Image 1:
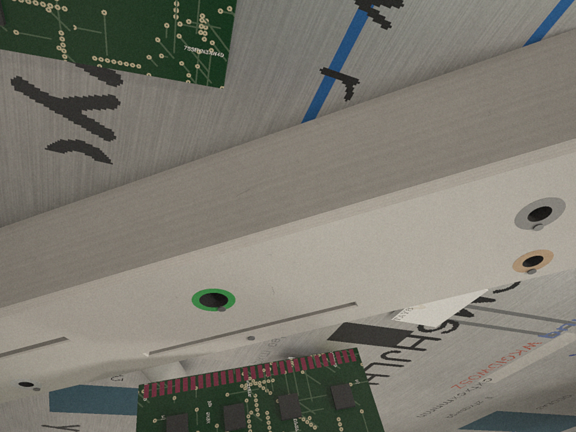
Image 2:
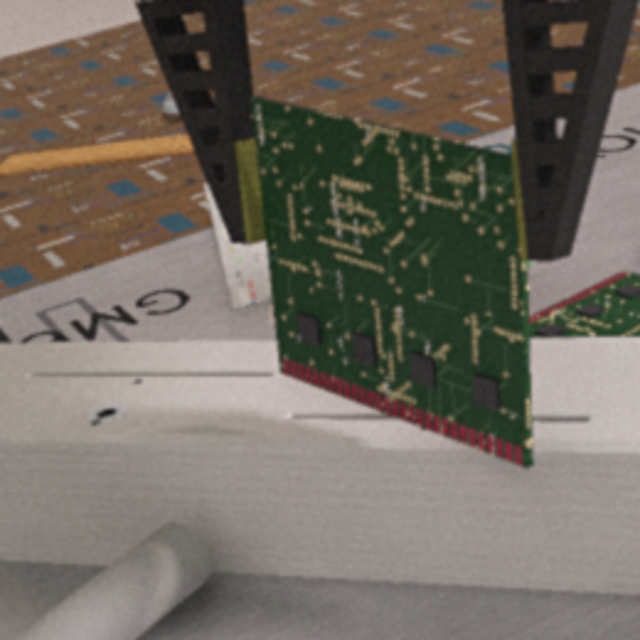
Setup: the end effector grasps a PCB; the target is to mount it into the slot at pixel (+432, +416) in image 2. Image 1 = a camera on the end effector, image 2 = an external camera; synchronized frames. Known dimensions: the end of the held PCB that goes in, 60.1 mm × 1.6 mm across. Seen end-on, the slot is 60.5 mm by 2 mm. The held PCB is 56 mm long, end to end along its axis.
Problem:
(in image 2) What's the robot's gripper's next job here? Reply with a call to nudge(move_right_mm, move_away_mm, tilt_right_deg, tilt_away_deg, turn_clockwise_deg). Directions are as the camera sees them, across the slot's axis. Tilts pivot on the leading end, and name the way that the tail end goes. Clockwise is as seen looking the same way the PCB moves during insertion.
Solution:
nudge(6.3, 8.0, -6, 3, -22)
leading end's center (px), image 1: [252, 366]
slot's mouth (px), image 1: [245, 331]
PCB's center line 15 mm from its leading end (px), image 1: [259, 423]
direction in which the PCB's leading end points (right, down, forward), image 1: [-0.19, -0.70, 0.69]
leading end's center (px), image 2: [398, 417]
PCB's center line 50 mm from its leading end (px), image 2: [380, 160]
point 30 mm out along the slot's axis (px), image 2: [405, 271]
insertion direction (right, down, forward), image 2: [0.17, 0.91, 0.37]
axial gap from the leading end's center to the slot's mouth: 5.4 mm
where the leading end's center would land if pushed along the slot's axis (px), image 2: [403, 442]
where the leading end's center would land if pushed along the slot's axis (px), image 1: [251, 347]
